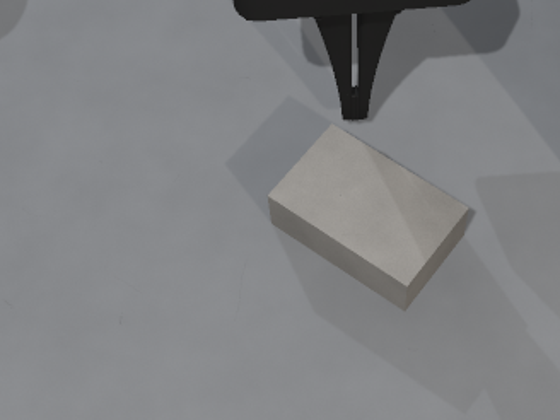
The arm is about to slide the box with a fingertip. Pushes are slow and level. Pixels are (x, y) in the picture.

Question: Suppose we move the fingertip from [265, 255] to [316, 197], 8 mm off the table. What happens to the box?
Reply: It slides, and turns clockwise by about 25° (seen from above).
